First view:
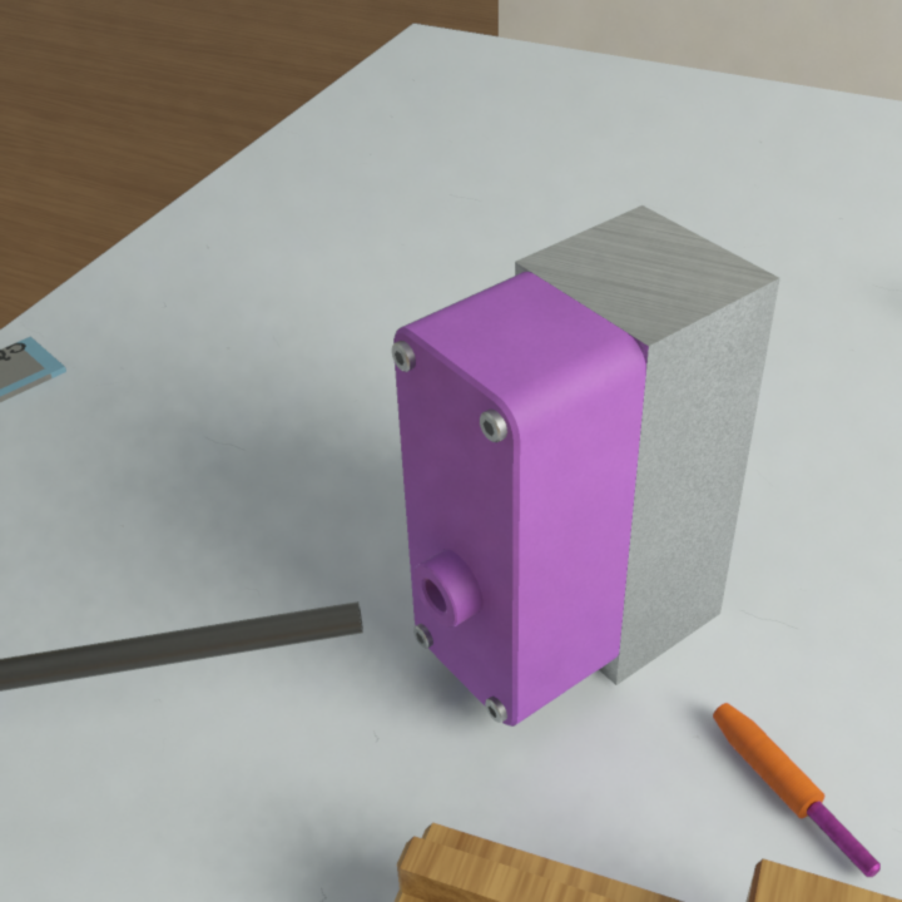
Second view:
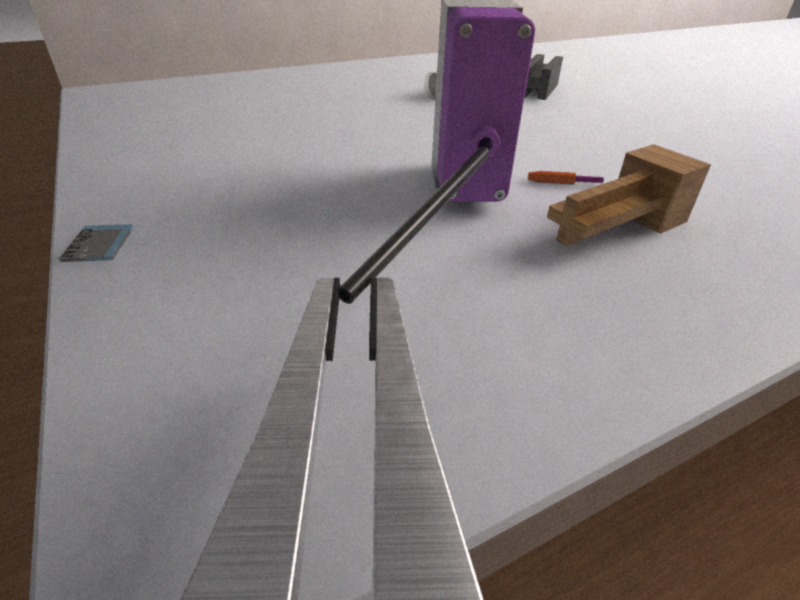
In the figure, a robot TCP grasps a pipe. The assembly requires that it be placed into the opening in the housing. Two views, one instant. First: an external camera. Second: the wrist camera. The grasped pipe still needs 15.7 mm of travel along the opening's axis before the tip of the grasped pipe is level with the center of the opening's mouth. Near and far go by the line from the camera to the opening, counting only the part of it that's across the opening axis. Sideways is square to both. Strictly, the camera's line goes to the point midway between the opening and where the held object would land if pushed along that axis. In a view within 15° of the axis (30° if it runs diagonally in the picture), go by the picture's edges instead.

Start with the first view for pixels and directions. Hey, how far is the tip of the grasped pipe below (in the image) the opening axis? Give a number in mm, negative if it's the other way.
-3.9
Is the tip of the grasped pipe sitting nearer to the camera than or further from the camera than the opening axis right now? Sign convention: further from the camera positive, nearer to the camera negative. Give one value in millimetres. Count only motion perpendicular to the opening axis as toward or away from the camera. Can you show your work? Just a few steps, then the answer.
The first view: tip at (360, 617), opening at (433, 596)
The second view: tip at (483, 153), opening at (485, 144)
Let g be the gap along the axis, d the offset away from the first view's camera, and s the offset downward in the first view
s ≈ -3.9 mm
In the first view it looks 15.0 mm out along the axis: 0.93 g + 0.38 d = 15.0
In the second view it looks -2.7 mm across the axis (right is positive): -0.92 d + 0.39 s = -2.7
Solving: g = 15.6 mm, d = 1.3 mm
=> +1.3
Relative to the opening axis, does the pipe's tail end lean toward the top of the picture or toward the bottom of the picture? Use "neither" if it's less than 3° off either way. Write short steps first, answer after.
Tip at (360, 617)
50 mm back along its center line: (115, 656)
If it were straight, that would be at (135, 747)
The difference has a component of 93.0 px toward the top of the picture
At about 5.18 px/mm, that's 93.0 / 5.18 = 18.0 mm
Its tail end leans asin(18.0 / 50) = 21° that way, so its tip points toward the bottom of the picture
=> Up
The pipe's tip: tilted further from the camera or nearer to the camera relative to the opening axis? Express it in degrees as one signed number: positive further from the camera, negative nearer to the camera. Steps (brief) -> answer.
If it were straight, the pipe would be seen about 71° from end-on
It's seen about 94° from end-on
Its tail end leans 94 - 71 = 23° further from the camera, so its tip points nearer to the camera
=> -23
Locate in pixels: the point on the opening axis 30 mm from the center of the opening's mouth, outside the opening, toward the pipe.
(311, 668)
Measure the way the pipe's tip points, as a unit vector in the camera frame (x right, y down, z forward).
[0.99, -0.15, 0.04]
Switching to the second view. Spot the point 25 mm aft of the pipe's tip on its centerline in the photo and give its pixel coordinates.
(462, 174)
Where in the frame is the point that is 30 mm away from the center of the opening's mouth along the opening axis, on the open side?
(496, 168)
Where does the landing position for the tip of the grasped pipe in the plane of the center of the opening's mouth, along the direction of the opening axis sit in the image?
(478, 141)
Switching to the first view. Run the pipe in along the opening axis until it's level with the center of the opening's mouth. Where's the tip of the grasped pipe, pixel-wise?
(422, 581)
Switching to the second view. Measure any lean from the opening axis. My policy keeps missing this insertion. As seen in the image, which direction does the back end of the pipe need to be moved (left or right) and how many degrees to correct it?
Right, 28 degrees
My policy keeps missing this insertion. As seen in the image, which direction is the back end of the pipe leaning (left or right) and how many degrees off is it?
Left, 28 degrees
